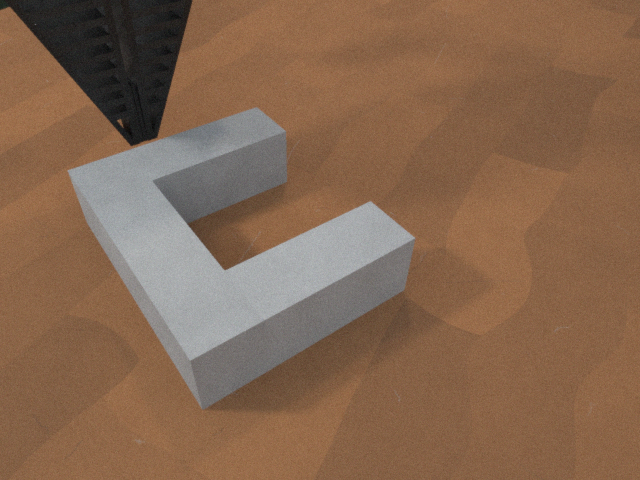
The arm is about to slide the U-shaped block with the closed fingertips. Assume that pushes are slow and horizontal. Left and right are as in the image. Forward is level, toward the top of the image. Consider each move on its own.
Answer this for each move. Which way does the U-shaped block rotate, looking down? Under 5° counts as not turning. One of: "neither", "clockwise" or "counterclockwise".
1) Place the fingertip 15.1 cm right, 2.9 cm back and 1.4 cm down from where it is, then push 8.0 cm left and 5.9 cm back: clockwise
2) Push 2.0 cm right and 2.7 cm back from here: neither
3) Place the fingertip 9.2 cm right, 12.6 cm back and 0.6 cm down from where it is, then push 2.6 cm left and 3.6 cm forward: neither
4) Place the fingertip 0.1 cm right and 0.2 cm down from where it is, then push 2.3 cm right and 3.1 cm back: neither
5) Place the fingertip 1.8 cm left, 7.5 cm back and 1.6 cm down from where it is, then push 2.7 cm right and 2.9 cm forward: clockwise
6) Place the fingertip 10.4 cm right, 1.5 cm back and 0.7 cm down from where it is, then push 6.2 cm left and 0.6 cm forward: counterclockwise
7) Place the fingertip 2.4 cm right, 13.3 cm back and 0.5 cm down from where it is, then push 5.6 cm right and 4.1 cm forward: counterclockwise
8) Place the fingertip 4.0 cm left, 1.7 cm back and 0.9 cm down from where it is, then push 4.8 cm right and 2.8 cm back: neither
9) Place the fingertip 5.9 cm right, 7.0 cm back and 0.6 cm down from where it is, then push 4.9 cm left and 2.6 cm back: clockwise
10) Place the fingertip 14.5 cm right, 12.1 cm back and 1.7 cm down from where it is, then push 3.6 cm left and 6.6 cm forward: counterclockwise
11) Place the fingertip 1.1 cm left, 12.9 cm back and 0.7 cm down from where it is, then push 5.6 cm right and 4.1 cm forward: counterclockwise
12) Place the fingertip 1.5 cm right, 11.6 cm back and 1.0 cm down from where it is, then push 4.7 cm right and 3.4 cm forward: counterclockwise
